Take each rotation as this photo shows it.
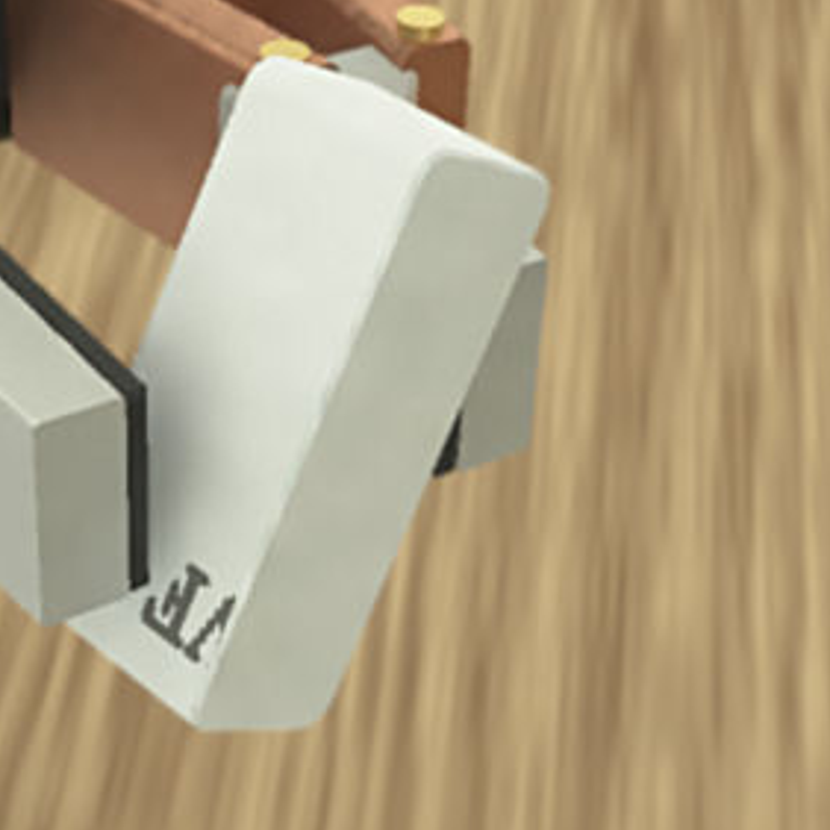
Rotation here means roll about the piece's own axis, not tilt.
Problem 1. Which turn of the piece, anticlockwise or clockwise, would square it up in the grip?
anticlockwise
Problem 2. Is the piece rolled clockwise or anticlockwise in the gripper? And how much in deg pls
clockwise, 28 degrees
